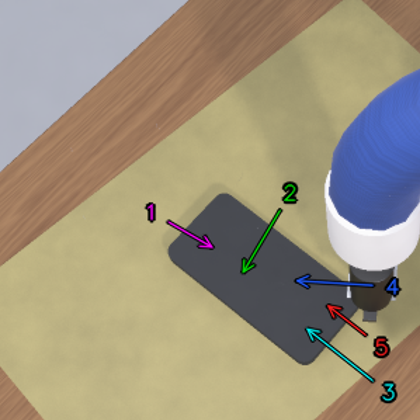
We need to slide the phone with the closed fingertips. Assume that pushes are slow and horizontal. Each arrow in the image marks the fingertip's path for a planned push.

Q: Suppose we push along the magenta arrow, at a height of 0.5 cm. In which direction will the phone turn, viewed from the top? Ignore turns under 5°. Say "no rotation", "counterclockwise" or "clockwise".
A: no rotation
